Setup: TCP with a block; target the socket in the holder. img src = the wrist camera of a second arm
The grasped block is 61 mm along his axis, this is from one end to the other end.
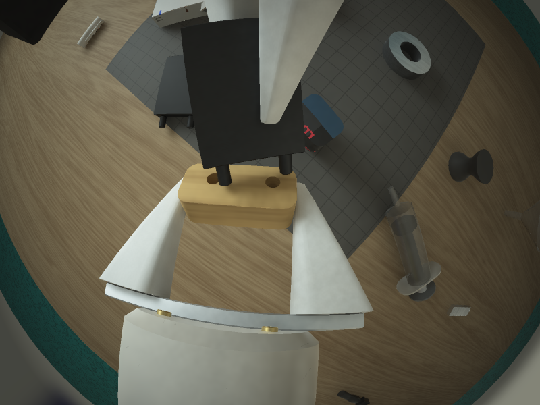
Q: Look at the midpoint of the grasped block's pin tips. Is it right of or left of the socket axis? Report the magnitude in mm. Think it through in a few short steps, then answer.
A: Tip at [256, 178], socket at [242, 180]
Gap along the axis ≈ 2.4 mm
Pushed straight in, it lands at [256, 182]
Its miss has a component of 13.8 px right
Scale that way ≈ 2.42 px/mm
Offset = 13.8 / 2.42 = 5.7 mm
=> 5.7 mm right
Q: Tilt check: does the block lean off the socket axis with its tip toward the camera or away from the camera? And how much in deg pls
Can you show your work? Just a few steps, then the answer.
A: If it were straight, the block would be seen about 43° from end-on
It's seen about 67° from end-on
Its rear end leans 67 - 43 = 24° away from the camera, so its tip points toward the camera
=> 24° toward
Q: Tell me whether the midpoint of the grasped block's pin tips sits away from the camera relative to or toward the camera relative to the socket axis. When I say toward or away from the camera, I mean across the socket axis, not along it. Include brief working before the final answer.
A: Tip at [256, 178], socket at [242, 180]
Gap along the axis ≈ 2.4 mm
Pushed straight in, it lands at [256, 182]
Its miss has a component of 3.1 px toward the camera
Scale that way ≈ 1.78 px/mm
Offset = 3.1 / 1.78 = 1.7 mm
=> Toward
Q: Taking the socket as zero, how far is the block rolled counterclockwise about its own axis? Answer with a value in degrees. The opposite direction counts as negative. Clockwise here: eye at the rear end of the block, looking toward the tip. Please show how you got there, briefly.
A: Across its tip, its midline runs from [219, 185] to [292, 172]
Matched to the socket, that would run from [221, 180] to [294, 176]
So it's rolled about 17° counterclockwise
=> +17
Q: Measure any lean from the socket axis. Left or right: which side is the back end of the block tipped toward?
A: Left
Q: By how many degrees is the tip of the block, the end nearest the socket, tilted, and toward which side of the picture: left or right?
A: 5° to the right
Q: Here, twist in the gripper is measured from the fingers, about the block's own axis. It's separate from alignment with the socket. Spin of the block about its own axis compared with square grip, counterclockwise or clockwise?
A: Clockwise
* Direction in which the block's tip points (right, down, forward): [0.10, 0.86, 0.49]
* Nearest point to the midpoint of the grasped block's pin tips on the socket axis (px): [242, 176]
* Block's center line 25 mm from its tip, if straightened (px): [255, 125]
